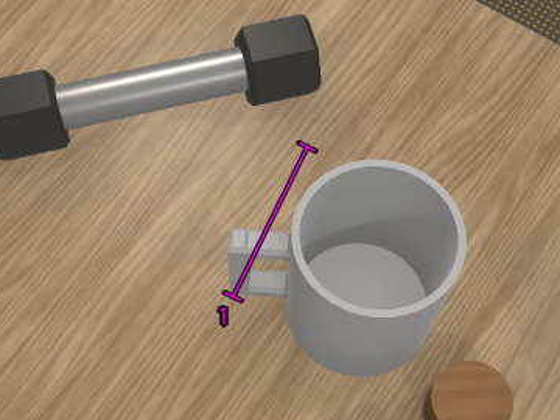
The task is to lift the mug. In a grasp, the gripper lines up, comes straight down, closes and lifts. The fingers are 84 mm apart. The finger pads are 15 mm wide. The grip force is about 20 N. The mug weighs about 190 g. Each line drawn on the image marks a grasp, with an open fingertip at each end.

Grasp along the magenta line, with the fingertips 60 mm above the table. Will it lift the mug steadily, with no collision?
Yes.
